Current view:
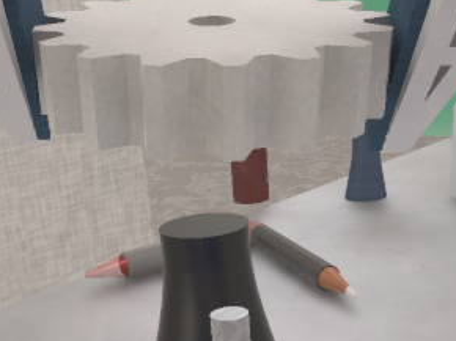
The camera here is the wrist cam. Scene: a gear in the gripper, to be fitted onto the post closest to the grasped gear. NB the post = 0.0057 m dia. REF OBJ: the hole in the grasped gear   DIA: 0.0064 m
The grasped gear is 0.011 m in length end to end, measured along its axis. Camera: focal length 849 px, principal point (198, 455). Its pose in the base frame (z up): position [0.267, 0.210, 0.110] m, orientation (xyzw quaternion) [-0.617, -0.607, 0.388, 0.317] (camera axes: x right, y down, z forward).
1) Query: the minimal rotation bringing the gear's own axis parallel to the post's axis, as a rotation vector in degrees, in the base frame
[5, -8, 0]
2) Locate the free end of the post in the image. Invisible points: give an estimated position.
(229, 313)
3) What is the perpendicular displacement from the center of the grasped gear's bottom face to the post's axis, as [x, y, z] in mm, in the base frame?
[9.3, 0.3, 0.0]
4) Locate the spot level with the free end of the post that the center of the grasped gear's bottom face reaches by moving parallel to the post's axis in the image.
(227, 292)
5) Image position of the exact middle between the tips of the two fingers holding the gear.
(210, 112)
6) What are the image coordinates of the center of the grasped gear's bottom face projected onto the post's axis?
(213, 114)
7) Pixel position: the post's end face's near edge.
(229, 320)
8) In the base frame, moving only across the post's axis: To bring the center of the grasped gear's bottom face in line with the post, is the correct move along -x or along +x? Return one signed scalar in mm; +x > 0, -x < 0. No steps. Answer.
9.3
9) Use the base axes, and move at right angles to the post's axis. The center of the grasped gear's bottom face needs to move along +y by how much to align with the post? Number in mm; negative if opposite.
0.3
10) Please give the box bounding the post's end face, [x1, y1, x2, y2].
[210, 306, 248, 320]
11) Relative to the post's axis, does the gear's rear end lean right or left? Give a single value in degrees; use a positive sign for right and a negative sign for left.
4
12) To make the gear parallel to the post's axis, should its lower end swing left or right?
Right
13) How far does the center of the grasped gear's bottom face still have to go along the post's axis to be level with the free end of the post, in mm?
27.7 mm
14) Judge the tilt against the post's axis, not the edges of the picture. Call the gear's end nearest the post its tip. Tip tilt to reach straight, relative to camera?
8° toward the camera.
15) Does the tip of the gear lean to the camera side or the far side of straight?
It leans to the far side, by 8°.
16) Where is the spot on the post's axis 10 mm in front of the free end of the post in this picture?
(223, 246)
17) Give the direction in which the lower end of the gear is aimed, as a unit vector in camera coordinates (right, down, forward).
[0.02, 0.79, 0.62]
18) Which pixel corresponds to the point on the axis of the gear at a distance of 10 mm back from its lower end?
(211, 25)
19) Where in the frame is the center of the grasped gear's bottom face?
(212, 104)
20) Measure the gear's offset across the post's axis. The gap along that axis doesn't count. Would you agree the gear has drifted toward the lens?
No
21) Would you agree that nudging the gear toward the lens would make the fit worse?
No
